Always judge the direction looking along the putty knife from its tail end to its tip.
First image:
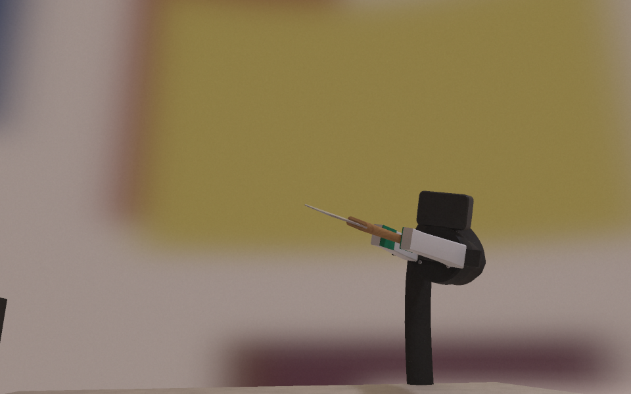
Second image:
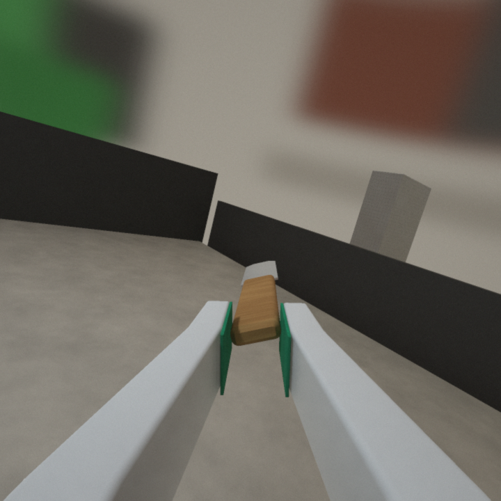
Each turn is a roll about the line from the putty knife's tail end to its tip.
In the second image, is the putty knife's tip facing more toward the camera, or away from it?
Away

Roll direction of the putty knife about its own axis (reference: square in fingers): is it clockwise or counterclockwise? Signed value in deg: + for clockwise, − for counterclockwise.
-14
